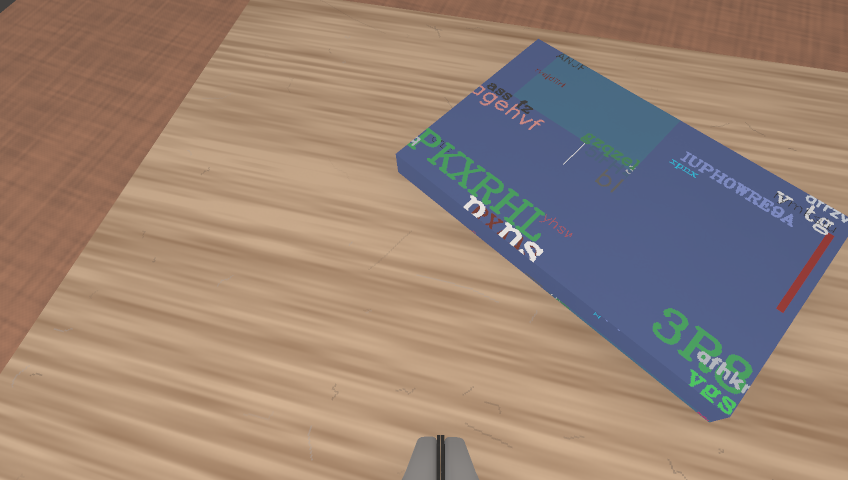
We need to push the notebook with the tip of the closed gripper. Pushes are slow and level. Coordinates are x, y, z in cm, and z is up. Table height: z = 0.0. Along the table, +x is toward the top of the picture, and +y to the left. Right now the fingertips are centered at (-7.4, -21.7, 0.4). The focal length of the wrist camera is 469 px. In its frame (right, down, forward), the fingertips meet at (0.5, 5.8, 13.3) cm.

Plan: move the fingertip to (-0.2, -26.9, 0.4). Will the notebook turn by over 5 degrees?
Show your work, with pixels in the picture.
The push goes from (440, 446) to (584, 224).
In the picture, it goes mostly up.
The center of mass is at (607, 194).
The push's line passes through the center of mass.
Pushing up, through the center of mass, slides it with almost no turn.
Answer: No.

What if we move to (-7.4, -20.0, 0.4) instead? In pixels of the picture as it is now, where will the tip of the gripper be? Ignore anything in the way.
(381, 446)

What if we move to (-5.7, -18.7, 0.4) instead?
(339, 384)

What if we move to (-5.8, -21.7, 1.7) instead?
(439, 380)
